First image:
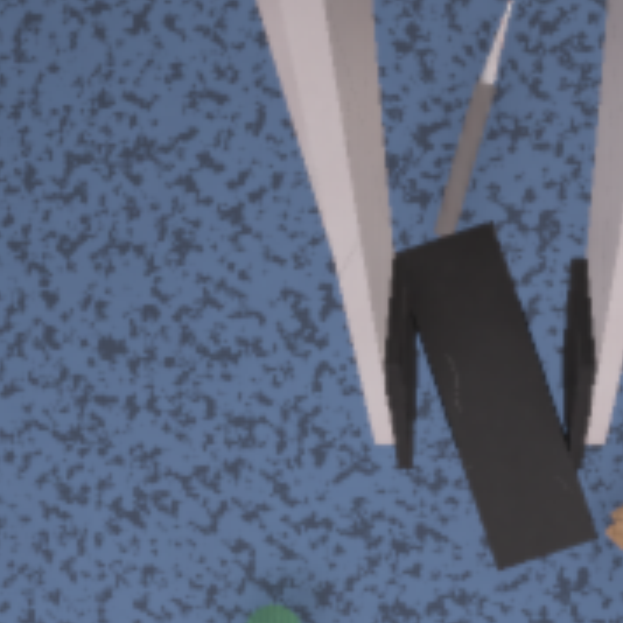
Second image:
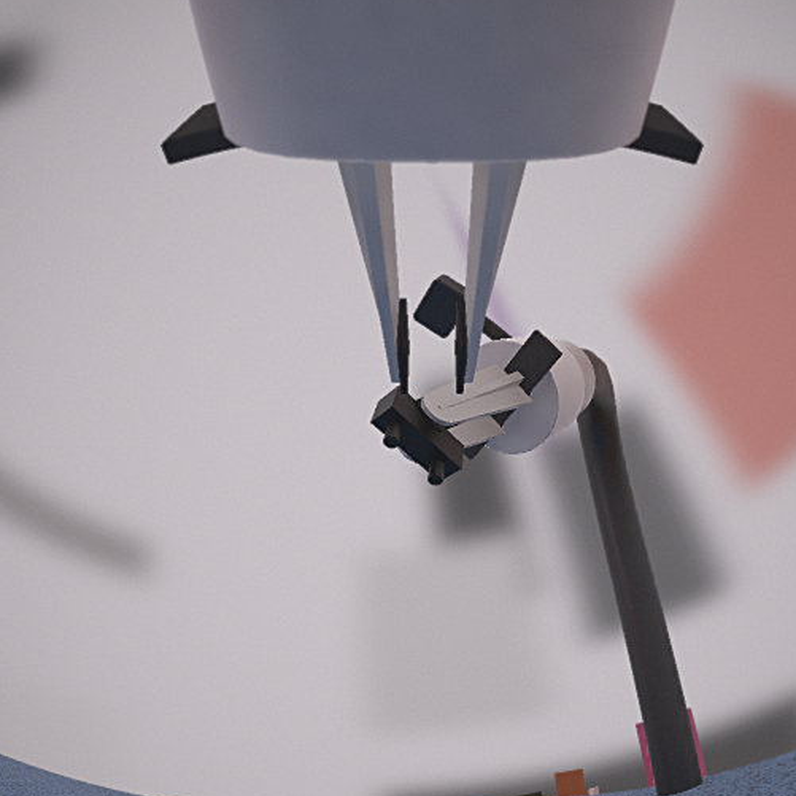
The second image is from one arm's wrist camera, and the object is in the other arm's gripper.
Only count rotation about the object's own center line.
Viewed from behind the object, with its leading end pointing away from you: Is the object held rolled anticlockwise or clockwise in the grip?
Anticlockwise
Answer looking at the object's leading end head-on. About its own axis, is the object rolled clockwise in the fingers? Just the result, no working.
Yes
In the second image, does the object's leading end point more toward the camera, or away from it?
Toward
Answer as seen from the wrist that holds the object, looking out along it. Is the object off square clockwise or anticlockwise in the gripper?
Anticlockwise
